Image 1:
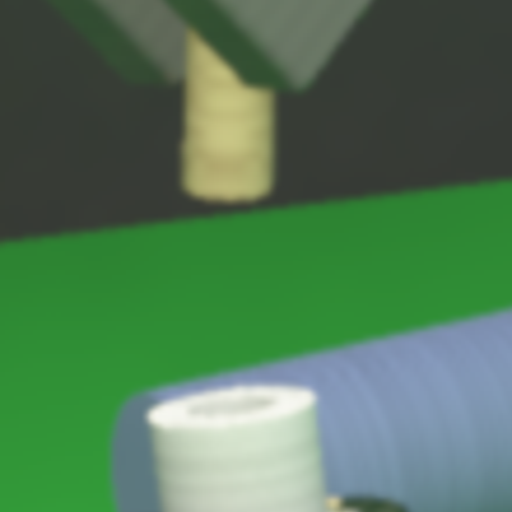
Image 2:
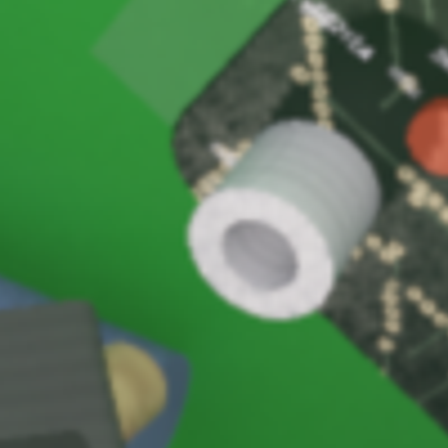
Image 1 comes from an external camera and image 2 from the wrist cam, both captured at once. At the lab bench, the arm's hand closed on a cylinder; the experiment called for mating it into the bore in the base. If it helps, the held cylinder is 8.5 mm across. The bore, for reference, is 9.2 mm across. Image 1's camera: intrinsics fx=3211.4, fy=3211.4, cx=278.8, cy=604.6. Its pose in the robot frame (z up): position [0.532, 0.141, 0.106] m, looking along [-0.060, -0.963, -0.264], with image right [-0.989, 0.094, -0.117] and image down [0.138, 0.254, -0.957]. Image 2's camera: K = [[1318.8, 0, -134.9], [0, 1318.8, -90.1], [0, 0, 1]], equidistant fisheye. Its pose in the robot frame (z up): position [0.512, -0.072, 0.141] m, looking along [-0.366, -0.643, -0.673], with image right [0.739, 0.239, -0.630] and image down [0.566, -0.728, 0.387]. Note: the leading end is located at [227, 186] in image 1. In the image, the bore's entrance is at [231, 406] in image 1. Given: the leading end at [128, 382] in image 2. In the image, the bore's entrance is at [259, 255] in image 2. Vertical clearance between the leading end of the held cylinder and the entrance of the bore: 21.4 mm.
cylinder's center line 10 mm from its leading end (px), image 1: [229, 87]
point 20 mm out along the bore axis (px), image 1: [206, 207]
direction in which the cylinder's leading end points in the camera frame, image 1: [-0.02, 0.91, 0.41]
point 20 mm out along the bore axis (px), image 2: [167, 375]
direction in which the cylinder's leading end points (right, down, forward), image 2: [0.67, -0.19, 0.72]
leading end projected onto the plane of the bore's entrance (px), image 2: [229, 256]
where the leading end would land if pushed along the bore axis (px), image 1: [253, 398]
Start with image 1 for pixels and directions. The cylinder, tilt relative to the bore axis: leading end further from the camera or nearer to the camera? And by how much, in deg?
further, 9°
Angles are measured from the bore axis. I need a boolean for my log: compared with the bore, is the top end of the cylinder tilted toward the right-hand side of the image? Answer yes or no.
yes
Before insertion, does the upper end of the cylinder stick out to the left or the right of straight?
right
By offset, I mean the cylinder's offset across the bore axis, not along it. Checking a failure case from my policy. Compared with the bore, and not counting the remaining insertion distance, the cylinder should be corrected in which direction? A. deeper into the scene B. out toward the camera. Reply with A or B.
B
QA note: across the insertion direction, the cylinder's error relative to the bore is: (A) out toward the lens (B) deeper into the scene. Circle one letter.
B
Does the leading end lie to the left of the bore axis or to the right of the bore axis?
right
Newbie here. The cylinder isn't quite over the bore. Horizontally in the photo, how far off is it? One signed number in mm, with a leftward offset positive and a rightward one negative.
-2.3 mm
